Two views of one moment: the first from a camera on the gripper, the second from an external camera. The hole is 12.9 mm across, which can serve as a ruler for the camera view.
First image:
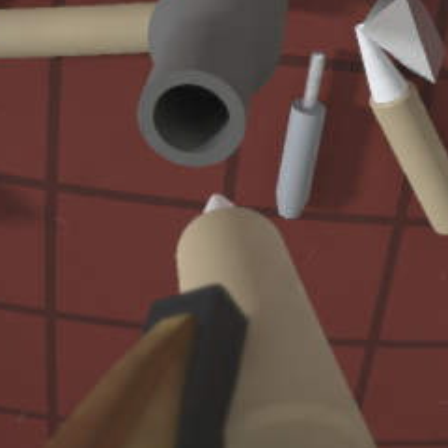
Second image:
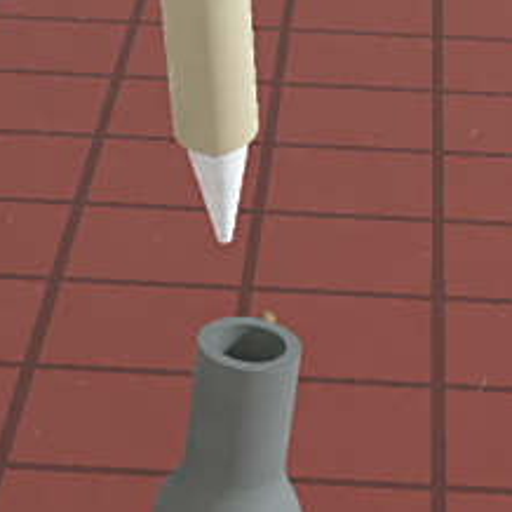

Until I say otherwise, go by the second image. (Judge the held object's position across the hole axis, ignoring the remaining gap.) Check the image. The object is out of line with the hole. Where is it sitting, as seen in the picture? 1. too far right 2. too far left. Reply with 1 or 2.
2

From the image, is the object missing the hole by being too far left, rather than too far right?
Yes

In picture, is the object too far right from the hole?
No

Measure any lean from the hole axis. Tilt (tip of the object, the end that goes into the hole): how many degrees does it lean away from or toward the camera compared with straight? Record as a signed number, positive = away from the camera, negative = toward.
14°

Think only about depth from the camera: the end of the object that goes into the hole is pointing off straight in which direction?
Away from the camera

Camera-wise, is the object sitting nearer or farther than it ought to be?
farther

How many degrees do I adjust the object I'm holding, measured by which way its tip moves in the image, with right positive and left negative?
-8°

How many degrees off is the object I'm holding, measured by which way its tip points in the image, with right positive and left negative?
8°

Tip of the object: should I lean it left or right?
Left.
